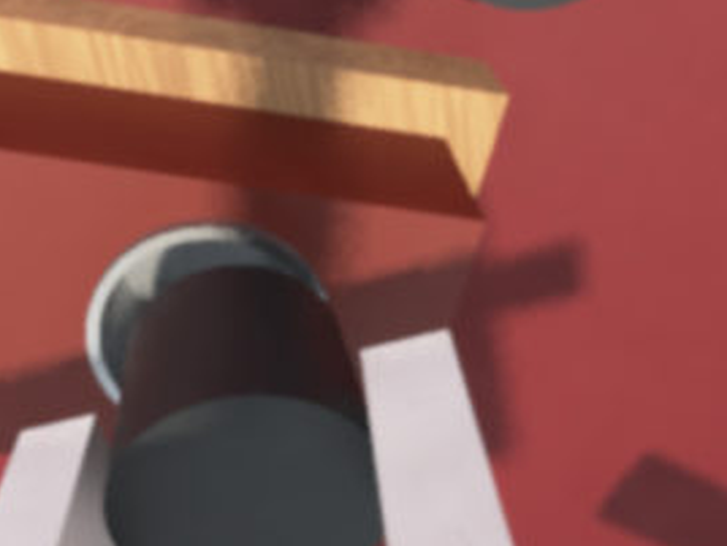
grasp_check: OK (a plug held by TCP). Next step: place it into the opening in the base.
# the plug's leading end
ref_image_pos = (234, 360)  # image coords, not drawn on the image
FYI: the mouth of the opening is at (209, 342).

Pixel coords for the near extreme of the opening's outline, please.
(211, 239)

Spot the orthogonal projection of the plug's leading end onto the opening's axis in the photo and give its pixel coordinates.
(207, 368)

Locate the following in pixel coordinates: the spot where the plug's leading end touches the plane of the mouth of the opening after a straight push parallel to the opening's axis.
(234, 334)

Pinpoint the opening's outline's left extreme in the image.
(98, 339)

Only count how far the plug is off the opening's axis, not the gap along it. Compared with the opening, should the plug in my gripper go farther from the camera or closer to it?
It should go farther from the camera.

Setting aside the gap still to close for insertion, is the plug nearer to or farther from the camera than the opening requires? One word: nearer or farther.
nearer

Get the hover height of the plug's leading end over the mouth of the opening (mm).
7.5 mm

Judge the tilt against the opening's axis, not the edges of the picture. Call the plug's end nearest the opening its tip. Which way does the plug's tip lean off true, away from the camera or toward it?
Toward

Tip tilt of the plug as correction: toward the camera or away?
As correction, the tip should be tilted 4° away from the camera.

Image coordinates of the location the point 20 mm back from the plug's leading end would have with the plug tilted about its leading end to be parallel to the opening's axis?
(233, 441)

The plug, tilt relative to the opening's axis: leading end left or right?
left

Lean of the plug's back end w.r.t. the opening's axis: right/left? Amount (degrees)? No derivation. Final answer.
right, 4°
